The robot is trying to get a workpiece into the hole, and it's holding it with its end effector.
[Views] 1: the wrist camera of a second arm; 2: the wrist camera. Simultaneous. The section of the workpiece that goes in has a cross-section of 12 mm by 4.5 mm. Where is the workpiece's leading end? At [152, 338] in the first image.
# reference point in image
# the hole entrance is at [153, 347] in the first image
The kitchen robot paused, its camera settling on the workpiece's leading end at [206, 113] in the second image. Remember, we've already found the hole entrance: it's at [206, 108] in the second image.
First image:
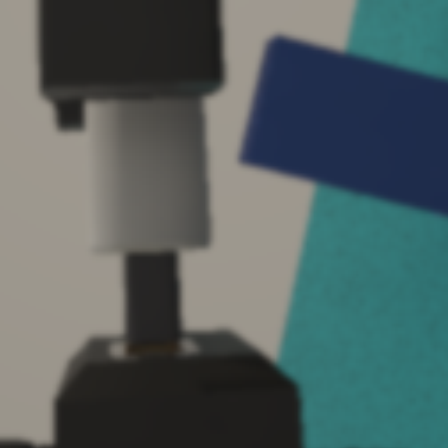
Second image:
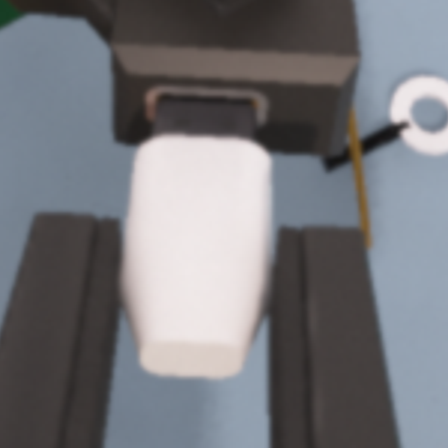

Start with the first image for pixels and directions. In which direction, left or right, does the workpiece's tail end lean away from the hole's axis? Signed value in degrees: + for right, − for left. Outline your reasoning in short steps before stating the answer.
Tip at [152, 338]
10 mm back along its center line: [148, 214]
If it were straight, that would be at [148, 214]
The difference has a component of 0.0 px left
At about 11.68 px/mm, that's 0.0 / 11.68 = 0.0 mm
Its tail end leans asin(0.0 / 10) = 0° that way
Answer: 0
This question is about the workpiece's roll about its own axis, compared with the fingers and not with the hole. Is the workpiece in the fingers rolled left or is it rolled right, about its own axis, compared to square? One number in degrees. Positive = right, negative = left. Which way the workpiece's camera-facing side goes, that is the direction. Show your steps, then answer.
Across its tip, its midline runs from [125, 340] to [179, 337]
Square in the fingers, that would run from [125, 340] to [179, 337]
So it's rolled about 0°
Answer: 0
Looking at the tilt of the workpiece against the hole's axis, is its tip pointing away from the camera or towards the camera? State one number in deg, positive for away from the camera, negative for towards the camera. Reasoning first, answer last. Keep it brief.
If it were straight, the workpiece would be seen about 86° from end-on
It's seen about 86° from end-on
Its tail end leans 86 - 86 = 0°
Answer: 0
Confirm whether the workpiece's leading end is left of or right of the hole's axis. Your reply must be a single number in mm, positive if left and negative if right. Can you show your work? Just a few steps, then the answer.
Tip at [152, 338], hole at [153, 347]
Gap along the axis ≈ 0.7 mm
Pushed straight in, it lands at [153, 347]
Its miss has a component of 0.0 px right
Scale that way ≈ 12.06 px/mm
Offset = 0.0 / 12.06 = 0.0 mm
Answer: 0.0
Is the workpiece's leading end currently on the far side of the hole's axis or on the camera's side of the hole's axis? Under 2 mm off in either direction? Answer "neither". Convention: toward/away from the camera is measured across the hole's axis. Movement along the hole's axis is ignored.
neither
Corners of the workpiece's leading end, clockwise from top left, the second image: [156, 98], [257, 103], [254, 127], [155, 122]
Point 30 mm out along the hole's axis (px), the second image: [190, 376]
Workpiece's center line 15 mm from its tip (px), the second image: [199, 231]
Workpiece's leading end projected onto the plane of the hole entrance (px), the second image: [206, 108]
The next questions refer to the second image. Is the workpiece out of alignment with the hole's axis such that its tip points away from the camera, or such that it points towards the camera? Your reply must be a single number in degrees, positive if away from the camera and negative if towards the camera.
0
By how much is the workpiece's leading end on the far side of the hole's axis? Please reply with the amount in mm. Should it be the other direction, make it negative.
0.0
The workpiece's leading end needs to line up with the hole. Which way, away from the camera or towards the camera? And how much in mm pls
0.0 mm
